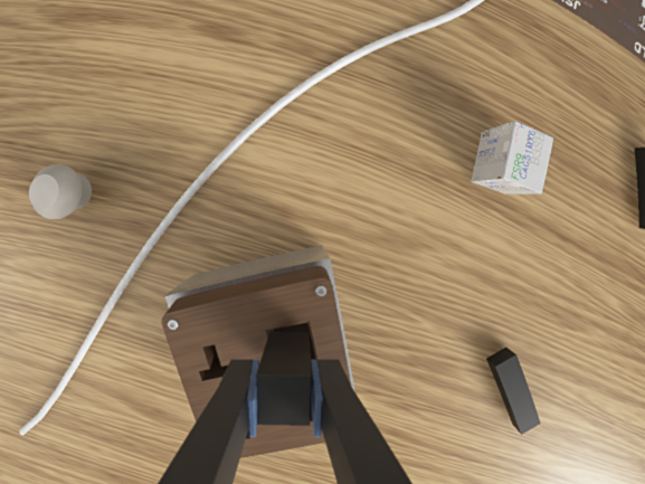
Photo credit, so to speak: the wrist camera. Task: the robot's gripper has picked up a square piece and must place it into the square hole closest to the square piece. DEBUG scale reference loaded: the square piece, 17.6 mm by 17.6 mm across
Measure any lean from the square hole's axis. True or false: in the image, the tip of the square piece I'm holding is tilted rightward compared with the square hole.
True
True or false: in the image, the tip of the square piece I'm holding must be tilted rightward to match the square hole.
False
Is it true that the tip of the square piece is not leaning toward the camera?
Yes
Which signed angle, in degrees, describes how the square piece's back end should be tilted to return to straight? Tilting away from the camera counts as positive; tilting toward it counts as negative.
+8°
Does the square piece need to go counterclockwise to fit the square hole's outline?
Yes
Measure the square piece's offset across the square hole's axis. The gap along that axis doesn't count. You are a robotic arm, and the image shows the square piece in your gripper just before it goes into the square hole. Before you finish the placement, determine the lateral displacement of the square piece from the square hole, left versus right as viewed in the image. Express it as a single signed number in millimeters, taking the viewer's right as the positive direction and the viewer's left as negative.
-1.2 mm
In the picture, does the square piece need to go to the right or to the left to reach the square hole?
It needs to go to the right.
